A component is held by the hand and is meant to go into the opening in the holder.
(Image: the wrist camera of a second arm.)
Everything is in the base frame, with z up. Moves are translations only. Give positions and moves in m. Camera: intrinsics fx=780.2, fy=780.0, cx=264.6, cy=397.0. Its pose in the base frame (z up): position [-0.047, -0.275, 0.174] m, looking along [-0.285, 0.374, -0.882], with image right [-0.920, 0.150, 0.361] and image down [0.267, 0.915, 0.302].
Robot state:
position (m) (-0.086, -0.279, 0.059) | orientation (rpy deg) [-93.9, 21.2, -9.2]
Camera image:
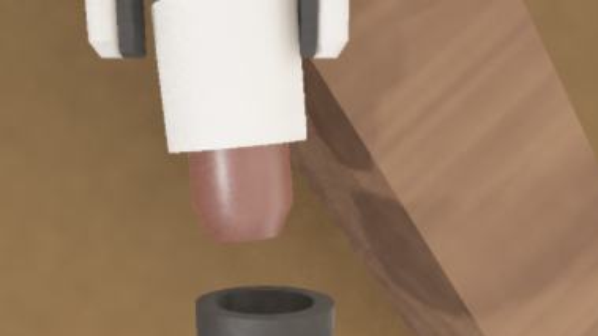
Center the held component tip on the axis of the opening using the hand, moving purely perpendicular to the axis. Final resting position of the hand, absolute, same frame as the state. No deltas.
(-0.087, -0.279, 0.064)
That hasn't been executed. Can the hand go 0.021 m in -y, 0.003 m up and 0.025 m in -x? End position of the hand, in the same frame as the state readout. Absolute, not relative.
(-0.111, -0.300, 0.062)
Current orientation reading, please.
[-93.9, 21.2, -9.2]
